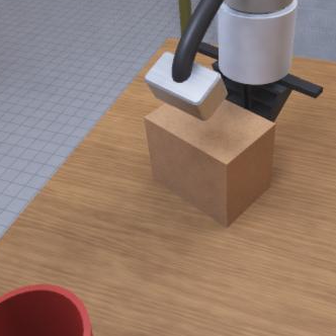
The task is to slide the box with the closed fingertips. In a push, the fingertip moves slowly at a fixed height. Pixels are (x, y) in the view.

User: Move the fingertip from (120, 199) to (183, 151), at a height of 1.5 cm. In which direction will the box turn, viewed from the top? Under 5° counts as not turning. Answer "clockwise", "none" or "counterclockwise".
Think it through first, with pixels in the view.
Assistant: In the view, it goes mostly right.
The center of mass is at (210, 153). Projected to the push's height, it's at (210, 172).
The push's line passes above the center of mass.
Pushing right, above the center of mass, turns it clockwise.
Answer: clockwise
